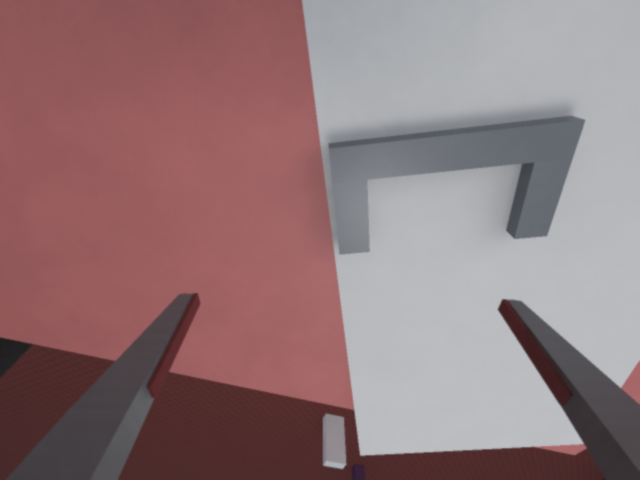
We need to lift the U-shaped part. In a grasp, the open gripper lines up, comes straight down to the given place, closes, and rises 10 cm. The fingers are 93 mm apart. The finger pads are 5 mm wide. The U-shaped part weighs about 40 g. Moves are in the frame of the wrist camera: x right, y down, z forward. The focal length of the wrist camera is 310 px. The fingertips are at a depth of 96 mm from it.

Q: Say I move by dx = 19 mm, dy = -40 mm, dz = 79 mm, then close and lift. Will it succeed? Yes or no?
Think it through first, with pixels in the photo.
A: Open fingertips: (287, 200) and (451, 203)
Their height above the table: 13 mm
Way in: clear.
Between the pads: nothing. They close 2 mm short of it.
Answer: No

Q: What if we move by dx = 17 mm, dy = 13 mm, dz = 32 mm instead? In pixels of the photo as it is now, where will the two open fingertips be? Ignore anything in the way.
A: (271, 316) and (496, 320)

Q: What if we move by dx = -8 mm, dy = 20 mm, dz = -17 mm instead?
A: (144, 387) and (507, 394)

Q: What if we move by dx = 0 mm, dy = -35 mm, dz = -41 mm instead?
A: (108, 141) and (634, 152)

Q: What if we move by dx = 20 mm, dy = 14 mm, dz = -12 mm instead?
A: (255, 358) and (596, 364)

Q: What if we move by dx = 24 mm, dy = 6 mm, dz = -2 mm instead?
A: (277, 320) and (582, 326)

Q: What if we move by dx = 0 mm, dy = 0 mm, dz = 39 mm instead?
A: (234, 281) and (447, 285)

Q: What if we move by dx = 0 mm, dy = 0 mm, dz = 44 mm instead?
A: (237, 279) and (443, 283)
